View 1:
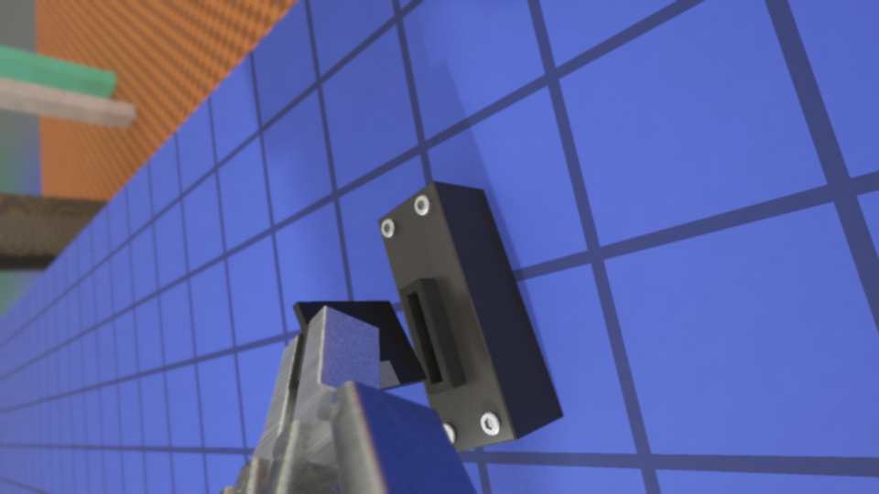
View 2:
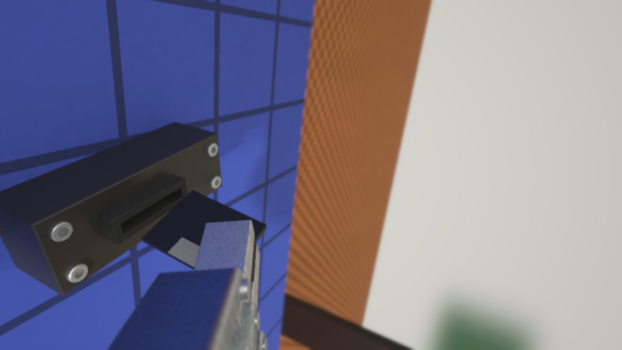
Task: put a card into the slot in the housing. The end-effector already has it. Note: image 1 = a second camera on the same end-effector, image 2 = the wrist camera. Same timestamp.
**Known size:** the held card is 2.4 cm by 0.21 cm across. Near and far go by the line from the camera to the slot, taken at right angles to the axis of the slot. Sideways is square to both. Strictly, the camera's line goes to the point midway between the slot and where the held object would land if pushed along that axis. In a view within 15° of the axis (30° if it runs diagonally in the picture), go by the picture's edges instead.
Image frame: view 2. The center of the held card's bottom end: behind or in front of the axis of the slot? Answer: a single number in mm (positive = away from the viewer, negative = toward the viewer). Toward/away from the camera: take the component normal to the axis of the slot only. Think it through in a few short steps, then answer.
View 2: leading end at [168, 214], slot at [154, 208]
View 1: leading end at [405, 339], slot at [423, 336]
Let g be the gap along the axis, d the offset away from view 2's camera, and s the offset downward in view 2
s ≈ -0.1 mm
In view 2 it looks 4.8 mm out along the axis: 0.73 g + 0.68 d = 4.8
In view 1 it looks 4.9 mm out along the axis: 0.7 g - 0.44 d - 0.56 s = 4.9
Solving: g = 6.8 mm, d = -0.2 mm
Final answer: -0.2
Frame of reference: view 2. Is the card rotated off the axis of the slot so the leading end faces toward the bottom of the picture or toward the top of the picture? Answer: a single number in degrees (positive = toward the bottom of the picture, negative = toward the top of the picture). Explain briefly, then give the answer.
Leading end at [168, 214]
10 mm back along its center line: [191, 225]
If it were straight, that would be at [191, 223]
The difference has a component of 2.2 px toward the bottom of the picture
At about 3.11 px/mm, that's 2.2 / 3.11 = 0.7 mm
Its back end leans asin(0.7 / 10) = 4° that way, so its leading end points toward the top of the picture
Final answer: -4
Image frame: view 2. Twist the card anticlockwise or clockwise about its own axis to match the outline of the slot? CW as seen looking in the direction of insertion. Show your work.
Across its leading end, its midline runs from [141, 239] to [192, 191]
Matched to the slot, that would run from [140, 233] to [193, 197]
So it's rolled about 14° anticlockwise
Final answer: clockwise
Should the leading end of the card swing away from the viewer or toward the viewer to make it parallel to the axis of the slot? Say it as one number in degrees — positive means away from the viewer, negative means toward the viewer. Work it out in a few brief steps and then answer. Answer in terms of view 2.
If it were straight, the card would be seen about 49° from end-on
It's seen about 55° from end-on
Its back end leans 55 - 49 = 6° away from the viewer, so its leading end points toward the viewer
Final answer: 6
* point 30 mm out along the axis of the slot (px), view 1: [335, 351]
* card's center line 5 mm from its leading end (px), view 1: [393, 341]
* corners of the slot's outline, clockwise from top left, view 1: [406, 295], [415, 290], [442, 380], [431, 384]
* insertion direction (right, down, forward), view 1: [0.67, 0.02, 0.74]
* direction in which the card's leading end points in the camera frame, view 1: [0.58, 0.08, 0.81]
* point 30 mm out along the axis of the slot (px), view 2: [223, 236]
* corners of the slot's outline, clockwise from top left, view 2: [120, 224], [181, 187], [183, 196], [123, 234]
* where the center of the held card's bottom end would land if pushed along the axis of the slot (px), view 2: [154, 208]
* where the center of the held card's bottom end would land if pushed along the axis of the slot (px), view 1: [423, 336]
